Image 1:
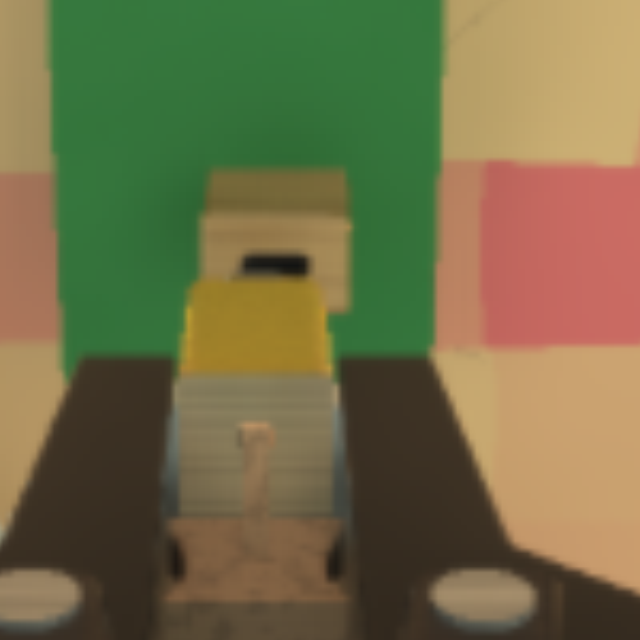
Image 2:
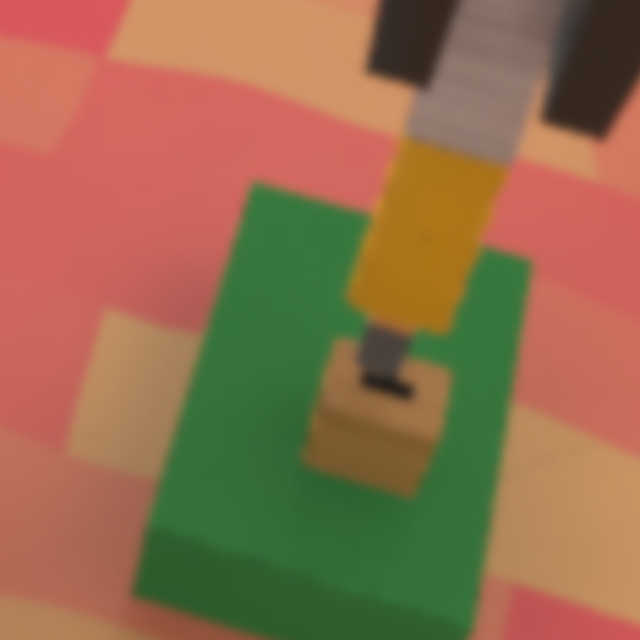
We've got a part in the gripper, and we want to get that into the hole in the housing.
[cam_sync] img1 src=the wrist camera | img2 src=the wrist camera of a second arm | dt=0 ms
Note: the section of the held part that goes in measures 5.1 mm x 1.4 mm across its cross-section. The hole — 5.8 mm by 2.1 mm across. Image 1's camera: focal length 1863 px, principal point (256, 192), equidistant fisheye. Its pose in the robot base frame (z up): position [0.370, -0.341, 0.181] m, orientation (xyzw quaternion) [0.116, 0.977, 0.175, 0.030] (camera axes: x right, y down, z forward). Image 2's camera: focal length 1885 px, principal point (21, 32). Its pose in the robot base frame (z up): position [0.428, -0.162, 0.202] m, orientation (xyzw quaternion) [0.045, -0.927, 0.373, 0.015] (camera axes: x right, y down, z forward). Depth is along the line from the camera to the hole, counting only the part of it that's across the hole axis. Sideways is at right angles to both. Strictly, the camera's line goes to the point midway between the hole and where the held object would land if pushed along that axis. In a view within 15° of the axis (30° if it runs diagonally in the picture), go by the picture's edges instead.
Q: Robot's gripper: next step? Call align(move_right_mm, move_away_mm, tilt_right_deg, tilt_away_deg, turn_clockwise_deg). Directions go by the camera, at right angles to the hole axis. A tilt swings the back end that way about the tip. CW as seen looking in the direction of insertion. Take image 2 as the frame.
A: align(1.7, 0.3, 0, -8, 0)

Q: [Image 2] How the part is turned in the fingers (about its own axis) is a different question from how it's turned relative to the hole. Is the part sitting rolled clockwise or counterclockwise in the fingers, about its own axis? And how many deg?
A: Unclear from this view: somewhere between 6° clockwise and 22° counterclockwise. I'd look again from closer, or from another side.

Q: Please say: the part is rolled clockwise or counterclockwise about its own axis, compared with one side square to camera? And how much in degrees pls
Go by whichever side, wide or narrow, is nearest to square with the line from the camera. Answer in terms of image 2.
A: Can't tell exactly from this view: somewhere between 9° clockwise and 25° counterclockwise. I'd look again from closer, or from another side.
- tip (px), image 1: (256, 280)
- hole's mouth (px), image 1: (276, 266)
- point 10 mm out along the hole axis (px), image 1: (275, 313)
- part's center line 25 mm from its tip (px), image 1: (256, 369)
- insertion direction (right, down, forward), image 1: [0.02, -0.35, 0.94]
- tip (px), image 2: (376, 366)
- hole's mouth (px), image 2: (387, 385)
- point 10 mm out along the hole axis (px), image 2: (406, 332)
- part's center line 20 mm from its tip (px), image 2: (424, 236)
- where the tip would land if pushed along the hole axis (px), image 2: (371, 381)
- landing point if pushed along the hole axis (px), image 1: (256, 268)
